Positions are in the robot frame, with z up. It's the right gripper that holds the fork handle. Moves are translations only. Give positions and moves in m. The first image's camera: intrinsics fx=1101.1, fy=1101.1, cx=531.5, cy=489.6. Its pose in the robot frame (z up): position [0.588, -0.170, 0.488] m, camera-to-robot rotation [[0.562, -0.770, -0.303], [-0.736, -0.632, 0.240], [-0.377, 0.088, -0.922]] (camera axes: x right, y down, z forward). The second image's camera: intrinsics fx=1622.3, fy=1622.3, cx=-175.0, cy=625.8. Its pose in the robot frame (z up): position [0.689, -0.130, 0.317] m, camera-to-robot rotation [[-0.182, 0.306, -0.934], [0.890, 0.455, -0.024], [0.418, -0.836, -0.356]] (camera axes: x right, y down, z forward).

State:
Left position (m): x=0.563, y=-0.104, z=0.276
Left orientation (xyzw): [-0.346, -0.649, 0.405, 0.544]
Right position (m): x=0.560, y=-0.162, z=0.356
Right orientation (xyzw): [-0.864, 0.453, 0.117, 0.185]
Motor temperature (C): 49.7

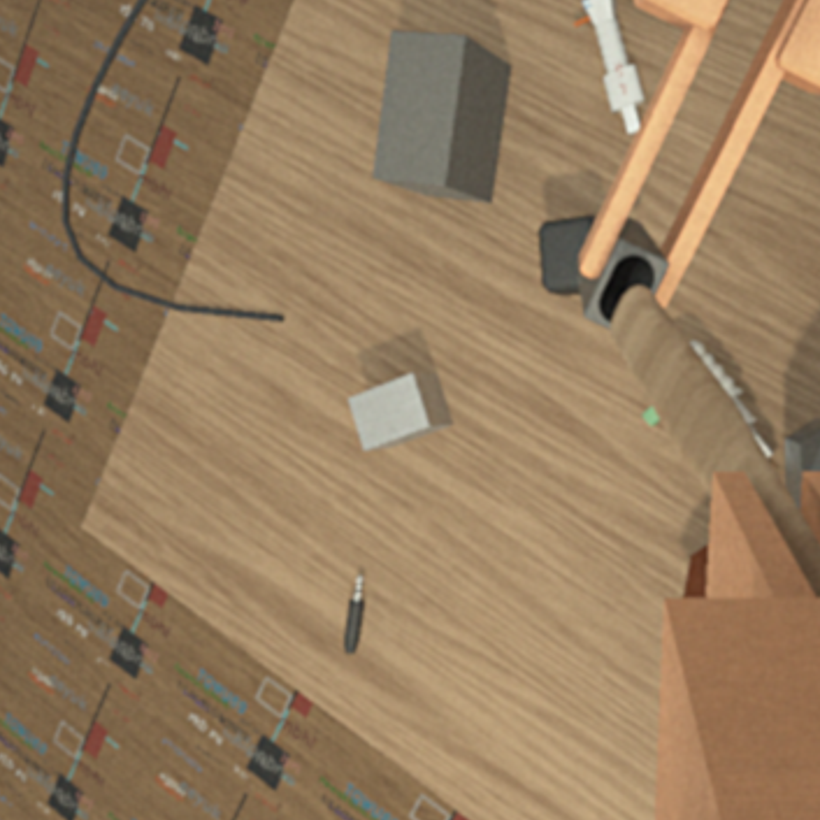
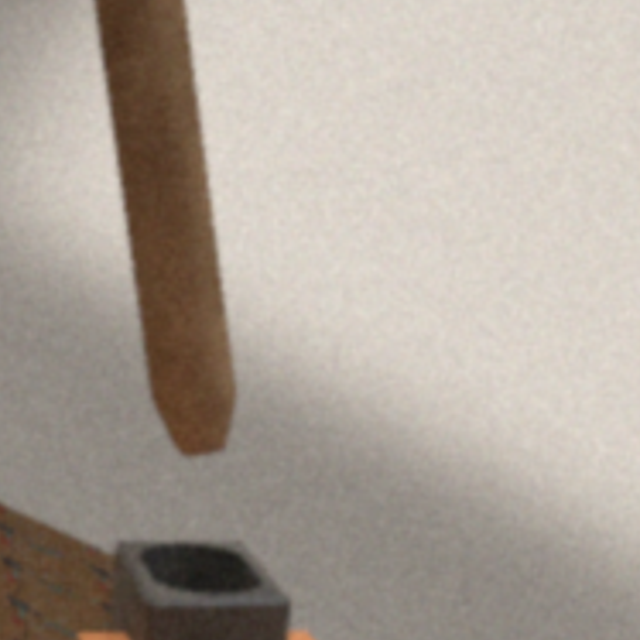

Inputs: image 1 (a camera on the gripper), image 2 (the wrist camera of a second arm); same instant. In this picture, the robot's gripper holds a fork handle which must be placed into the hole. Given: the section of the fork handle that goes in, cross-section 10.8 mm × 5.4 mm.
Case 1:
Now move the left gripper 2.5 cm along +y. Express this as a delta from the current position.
x=0.000, y=0.025, z=0.000
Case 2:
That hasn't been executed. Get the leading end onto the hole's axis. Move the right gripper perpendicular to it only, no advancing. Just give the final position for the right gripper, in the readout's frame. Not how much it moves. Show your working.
Now at x=0.560, y=-0.162, z=0.356
Move by x=0.002, y=0.000, z=0.000
x: 0.560 + 0.002 = 0.562
y: -0.162 + 0.000 = -0.162
z: 0.356 + 0.000 = 0.356
Final answer: x=0.562, y=-0.162, z=0.356
